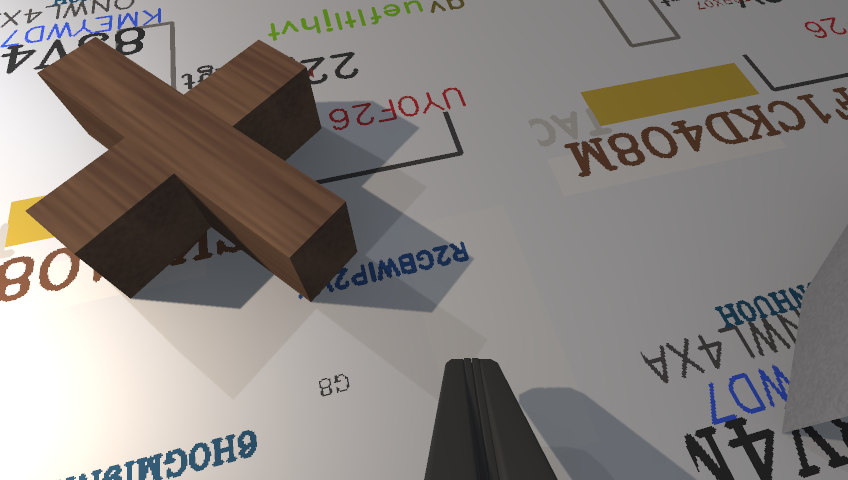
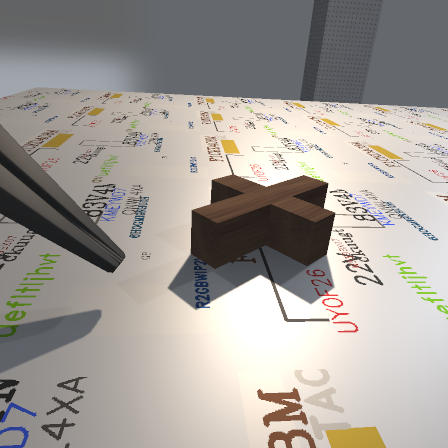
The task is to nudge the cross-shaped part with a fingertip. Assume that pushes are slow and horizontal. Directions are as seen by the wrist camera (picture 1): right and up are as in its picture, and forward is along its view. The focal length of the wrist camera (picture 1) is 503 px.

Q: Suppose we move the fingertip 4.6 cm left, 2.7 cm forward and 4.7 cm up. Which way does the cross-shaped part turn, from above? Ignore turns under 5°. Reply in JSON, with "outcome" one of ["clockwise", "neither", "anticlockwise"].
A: {"outcome": "anticlockwise"}
